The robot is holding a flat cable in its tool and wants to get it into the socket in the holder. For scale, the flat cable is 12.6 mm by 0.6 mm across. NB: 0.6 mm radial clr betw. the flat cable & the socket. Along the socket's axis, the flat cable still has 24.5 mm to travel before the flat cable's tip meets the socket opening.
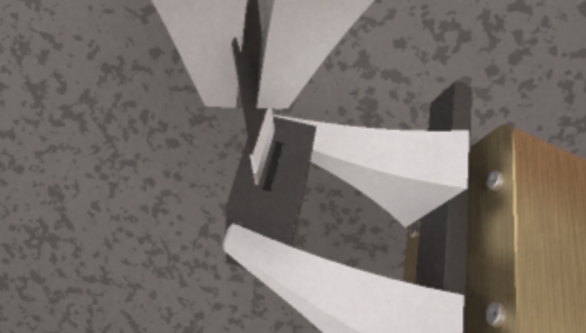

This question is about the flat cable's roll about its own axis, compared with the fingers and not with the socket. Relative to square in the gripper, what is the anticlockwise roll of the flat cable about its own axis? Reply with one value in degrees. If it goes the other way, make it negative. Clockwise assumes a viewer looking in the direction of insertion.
-16
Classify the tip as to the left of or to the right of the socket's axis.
Left
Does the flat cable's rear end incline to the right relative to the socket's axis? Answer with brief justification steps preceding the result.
Tip at (265, 156)
30 mm back along its center line: (249, 51)
If it were straight, that would be at (272, 54)
The difference has a component of 23.2 px to the left
At about 6.35 px/mm, that's 23.2 / 6.35 = 3.7 mm
Its rear end leans asin(3.7 / 30) = 7° that way, so its tip points to the right
Answer: No
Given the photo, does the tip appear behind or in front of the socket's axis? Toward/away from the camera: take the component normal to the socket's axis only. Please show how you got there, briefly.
Tip at (265, 156), socket at (273, 165)
Gap along the axis ≈ 24.5 mm
Pushed straight in, it lands at (260, 215)
Its miss has a component of 51.0 px toward the viewer
Scale that way ≈ 3.86 px/mm
Offset = 51.0 / 3.86 = 13.2 mm
Answer: In front
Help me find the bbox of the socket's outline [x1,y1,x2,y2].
[262, 140, 283, 191]
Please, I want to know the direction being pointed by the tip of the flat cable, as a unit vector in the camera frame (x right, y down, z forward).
[0.13, 0.68, 0.72]
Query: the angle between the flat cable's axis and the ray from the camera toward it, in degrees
34°
